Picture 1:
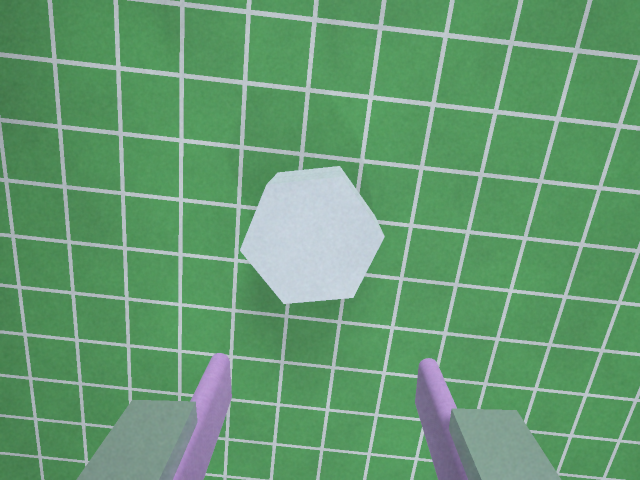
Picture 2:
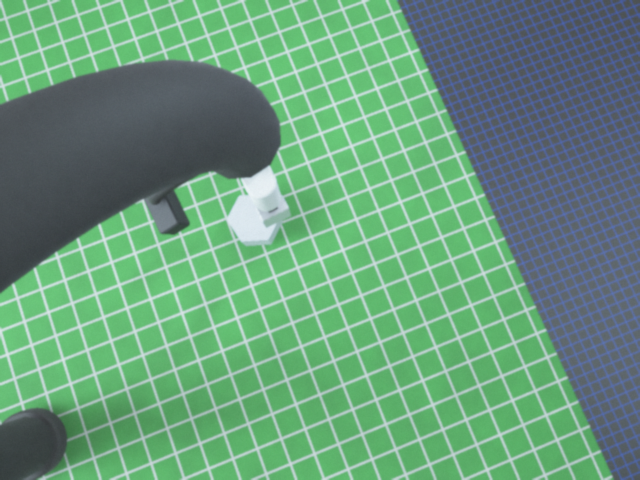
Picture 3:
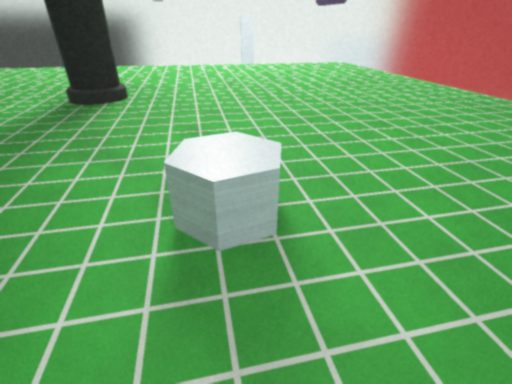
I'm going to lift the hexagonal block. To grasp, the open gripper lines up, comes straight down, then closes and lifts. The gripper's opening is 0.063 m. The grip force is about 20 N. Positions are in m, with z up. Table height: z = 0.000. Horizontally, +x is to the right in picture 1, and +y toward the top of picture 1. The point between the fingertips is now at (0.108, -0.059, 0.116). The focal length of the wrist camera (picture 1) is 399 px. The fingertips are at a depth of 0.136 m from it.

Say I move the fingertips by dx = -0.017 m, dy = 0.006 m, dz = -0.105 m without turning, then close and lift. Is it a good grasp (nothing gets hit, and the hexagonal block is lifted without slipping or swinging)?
No

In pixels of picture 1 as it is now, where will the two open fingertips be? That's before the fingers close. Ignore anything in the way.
(243, 257) and (350, 260)

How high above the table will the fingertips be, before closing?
0.010 m

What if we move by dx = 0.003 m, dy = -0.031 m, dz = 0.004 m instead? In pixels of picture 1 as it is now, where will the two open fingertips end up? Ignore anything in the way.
(242, 456) and (419, 461)

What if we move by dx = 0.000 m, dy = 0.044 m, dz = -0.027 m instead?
(240, 231) and (409, 234)

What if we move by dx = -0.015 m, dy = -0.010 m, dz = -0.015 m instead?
(205, 372) and (367, 377)
